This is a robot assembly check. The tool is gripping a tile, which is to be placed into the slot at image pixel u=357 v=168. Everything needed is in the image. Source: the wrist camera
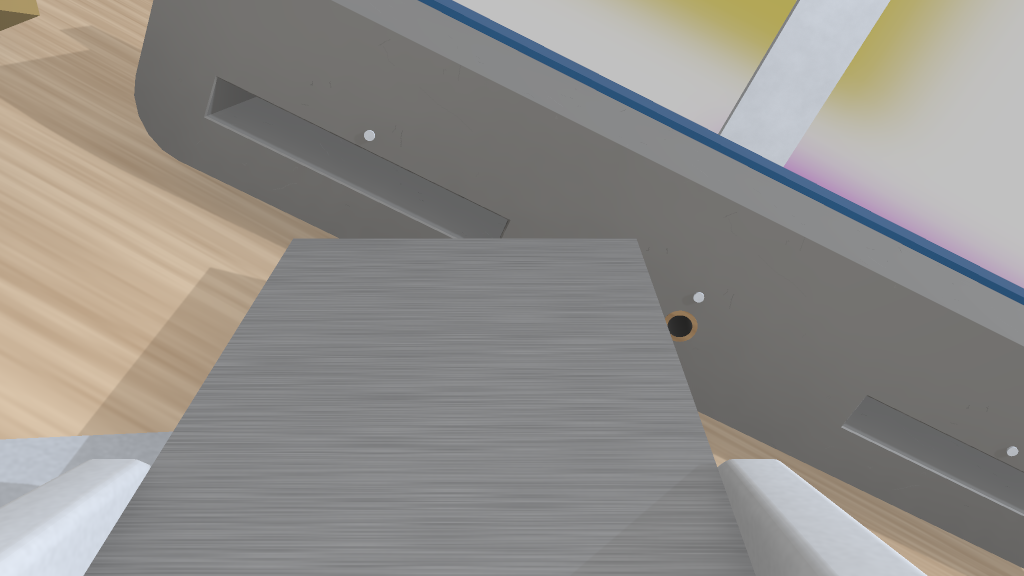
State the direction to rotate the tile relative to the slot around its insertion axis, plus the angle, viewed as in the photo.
clockwise, 25°

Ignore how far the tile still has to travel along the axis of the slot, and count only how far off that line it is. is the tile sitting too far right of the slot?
yes

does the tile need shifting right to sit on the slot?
no

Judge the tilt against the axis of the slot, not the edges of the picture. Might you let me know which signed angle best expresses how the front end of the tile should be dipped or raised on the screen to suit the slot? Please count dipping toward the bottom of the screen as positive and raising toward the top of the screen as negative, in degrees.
+4°

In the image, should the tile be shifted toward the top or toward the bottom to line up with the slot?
Toward the top

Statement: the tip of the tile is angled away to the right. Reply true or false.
false

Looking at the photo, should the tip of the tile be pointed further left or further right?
It should be pointed further right.

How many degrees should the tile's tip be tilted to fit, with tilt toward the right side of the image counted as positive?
8°
